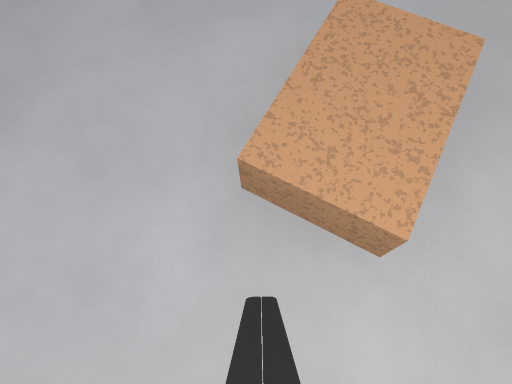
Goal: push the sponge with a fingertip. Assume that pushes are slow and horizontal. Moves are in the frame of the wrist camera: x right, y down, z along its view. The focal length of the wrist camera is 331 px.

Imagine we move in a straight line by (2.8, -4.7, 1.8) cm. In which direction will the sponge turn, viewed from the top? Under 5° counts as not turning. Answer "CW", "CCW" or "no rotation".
no rotation

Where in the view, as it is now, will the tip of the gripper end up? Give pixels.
(330, 170)
